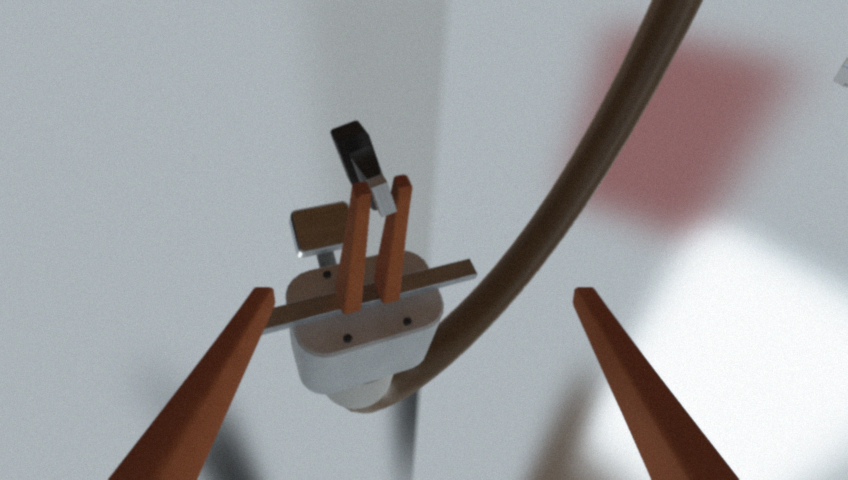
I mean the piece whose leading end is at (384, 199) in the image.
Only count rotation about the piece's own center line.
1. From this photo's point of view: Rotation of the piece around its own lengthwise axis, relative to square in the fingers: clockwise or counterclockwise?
Counterclockwise
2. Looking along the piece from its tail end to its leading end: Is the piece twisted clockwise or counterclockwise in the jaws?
Clockwise
